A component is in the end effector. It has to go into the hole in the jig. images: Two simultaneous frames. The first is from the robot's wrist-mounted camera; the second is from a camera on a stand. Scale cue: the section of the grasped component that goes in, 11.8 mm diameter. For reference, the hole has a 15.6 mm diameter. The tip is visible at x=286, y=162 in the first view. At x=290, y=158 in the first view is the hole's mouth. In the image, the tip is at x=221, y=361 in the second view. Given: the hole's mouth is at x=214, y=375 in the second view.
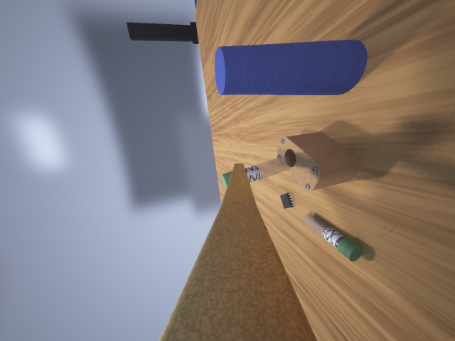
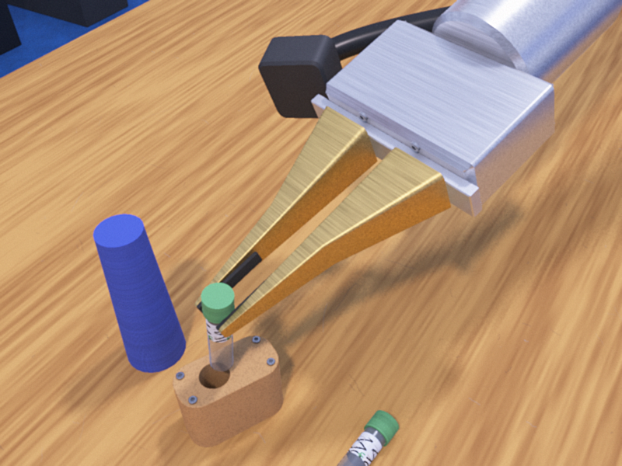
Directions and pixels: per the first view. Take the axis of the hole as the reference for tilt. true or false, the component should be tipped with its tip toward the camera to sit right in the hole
false
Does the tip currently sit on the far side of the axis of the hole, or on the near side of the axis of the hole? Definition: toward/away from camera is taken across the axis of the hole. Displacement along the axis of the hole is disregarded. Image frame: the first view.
Near side
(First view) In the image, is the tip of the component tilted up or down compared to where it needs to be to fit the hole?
up
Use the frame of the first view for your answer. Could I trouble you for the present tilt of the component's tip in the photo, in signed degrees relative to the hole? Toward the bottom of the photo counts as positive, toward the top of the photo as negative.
-8°
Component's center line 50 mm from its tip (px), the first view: x=229, y=181
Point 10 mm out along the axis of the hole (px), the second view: x=211, y=363
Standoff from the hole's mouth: 6.9 mm
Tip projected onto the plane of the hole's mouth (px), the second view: x=223, y=370
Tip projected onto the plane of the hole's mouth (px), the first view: x=293, y=161
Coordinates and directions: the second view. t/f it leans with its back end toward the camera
true
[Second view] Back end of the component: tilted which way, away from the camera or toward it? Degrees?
Toward the camera, 7°
